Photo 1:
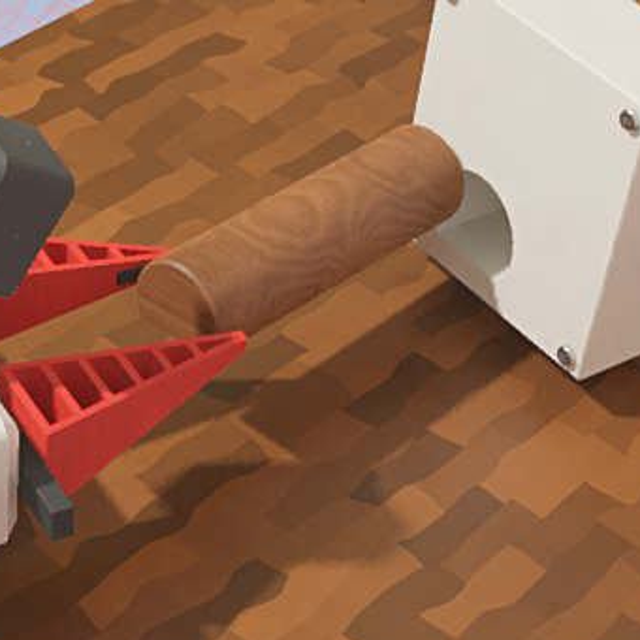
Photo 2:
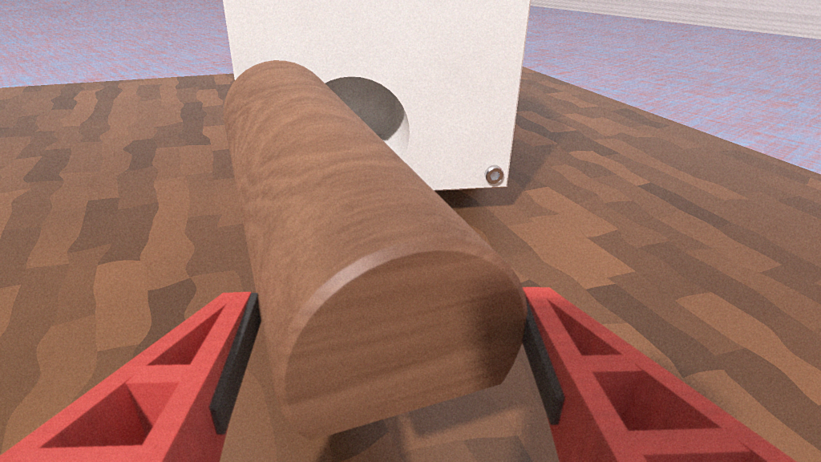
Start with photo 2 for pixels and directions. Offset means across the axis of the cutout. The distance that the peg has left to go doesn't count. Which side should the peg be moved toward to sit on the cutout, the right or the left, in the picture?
right
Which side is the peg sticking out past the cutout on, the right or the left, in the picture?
left
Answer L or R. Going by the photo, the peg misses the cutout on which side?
L
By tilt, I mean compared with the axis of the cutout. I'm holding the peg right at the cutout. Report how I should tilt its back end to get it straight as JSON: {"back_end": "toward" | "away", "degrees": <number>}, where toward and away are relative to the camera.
{"back_end": "away", "degrees": 2}
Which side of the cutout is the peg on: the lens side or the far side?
the lens side
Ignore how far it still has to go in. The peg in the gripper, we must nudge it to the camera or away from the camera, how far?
Away from the camera, 6.2 mm.
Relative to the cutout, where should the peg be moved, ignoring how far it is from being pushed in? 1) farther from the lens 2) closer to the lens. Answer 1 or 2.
1
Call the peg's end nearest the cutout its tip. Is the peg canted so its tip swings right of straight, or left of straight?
Left
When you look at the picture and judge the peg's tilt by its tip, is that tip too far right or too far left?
The tip is too far left.
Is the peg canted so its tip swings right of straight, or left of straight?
Left
